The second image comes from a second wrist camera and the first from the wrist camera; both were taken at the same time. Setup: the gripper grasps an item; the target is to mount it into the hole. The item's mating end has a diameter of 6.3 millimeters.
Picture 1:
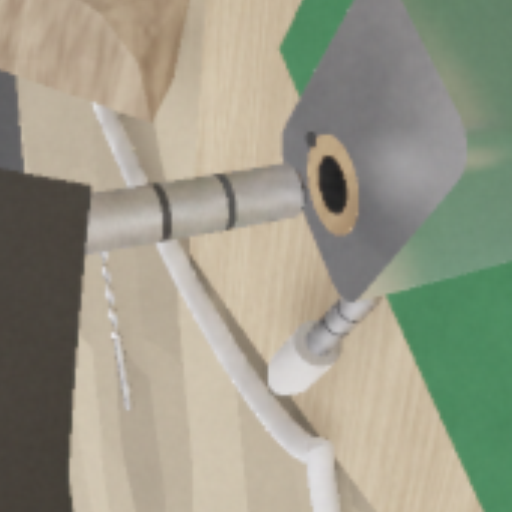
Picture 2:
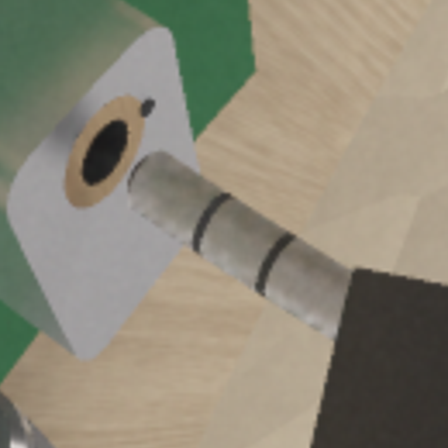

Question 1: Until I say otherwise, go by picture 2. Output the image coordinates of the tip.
[141, 175]
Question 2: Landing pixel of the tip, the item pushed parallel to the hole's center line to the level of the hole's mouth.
[106, 151]
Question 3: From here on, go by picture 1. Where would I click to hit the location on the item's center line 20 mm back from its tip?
[130, 217]
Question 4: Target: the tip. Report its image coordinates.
[296, 189]
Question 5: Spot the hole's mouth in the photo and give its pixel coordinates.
[332, 185]
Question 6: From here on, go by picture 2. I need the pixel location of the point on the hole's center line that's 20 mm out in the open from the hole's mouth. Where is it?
[263, 257]
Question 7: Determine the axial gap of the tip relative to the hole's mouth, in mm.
4.6 mm
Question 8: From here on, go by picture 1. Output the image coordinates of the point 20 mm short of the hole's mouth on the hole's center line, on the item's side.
[170, 214]
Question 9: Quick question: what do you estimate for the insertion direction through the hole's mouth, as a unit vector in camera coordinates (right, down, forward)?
[0.85, -0.10, 0.52]
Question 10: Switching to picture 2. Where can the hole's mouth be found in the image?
[105, 152]
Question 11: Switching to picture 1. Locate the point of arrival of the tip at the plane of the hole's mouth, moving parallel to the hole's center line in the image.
[332, 182]
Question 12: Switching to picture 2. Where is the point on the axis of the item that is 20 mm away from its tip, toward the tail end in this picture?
[305, 282]
